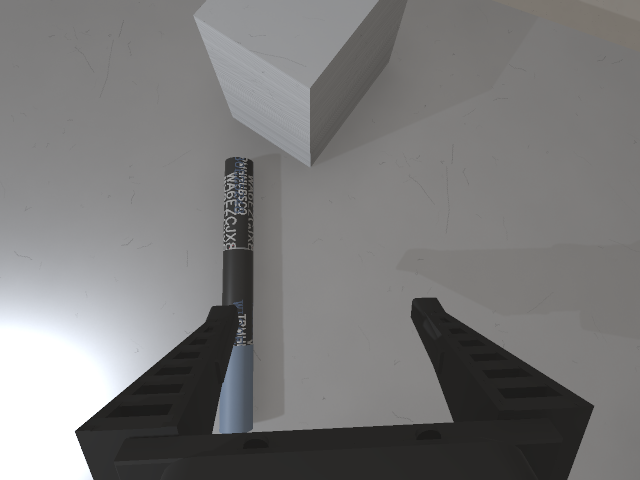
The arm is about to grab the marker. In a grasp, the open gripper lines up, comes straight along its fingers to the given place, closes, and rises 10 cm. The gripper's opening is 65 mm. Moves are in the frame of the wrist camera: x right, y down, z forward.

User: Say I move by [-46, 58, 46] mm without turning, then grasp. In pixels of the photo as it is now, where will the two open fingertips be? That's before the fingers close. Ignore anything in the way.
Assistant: [167, 413] and [297, 406]

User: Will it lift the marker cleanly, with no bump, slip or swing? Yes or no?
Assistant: Yes

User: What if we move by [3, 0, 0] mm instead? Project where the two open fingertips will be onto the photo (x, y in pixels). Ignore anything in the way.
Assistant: [246, 315] and [418, 308]

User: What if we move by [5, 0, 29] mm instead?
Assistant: [264, 302] and [406, 296]

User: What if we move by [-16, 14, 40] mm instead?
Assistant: [222, 327] and [356, 322]

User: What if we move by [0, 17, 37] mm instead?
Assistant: [255, 335] and [391, 329]

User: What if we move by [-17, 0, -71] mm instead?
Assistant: [57, 397] and [417, 380]

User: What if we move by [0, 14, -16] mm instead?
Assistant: [227, 368] and [423, 359]

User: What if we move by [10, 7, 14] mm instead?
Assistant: [270, 325] and [427, 318]
